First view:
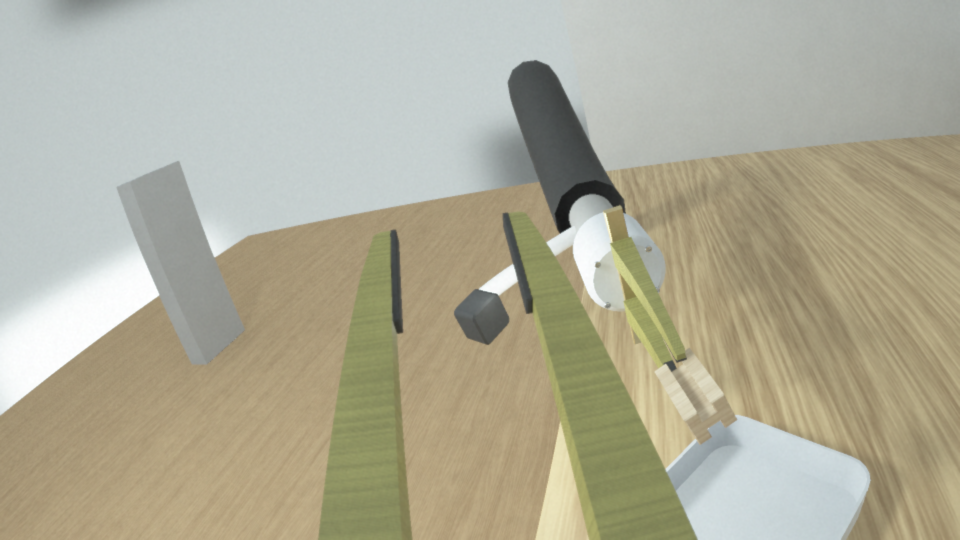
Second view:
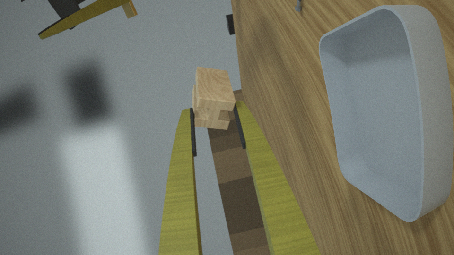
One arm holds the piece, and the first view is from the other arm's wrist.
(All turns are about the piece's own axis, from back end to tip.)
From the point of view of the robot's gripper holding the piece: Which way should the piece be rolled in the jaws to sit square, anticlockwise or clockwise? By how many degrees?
18° anticlockwise
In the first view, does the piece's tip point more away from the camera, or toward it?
Toward
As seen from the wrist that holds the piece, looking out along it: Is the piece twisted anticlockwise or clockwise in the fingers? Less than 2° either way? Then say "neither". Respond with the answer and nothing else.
Clockwise
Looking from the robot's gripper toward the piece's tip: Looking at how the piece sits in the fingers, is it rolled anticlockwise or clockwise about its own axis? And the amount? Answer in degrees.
18° clockwise
